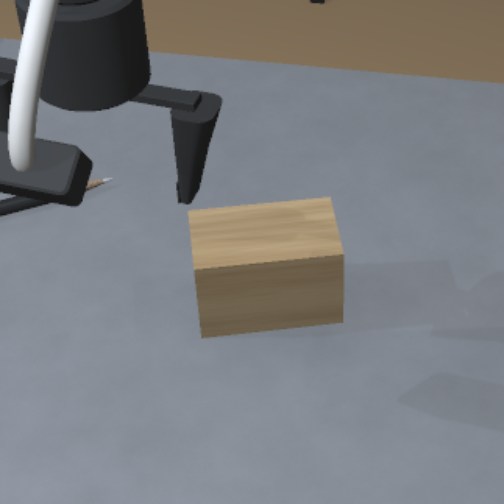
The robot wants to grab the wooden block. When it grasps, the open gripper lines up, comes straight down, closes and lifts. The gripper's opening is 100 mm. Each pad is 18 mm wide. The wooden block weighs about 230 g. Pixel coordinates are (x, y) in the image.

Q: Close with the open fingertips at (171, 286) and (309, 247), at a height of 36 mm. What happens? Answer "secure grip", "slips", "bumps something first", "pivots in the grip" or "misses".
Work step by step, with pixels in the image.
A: Way in: a finger hits the wooden block at (305, 209).
Answer: bumps something first
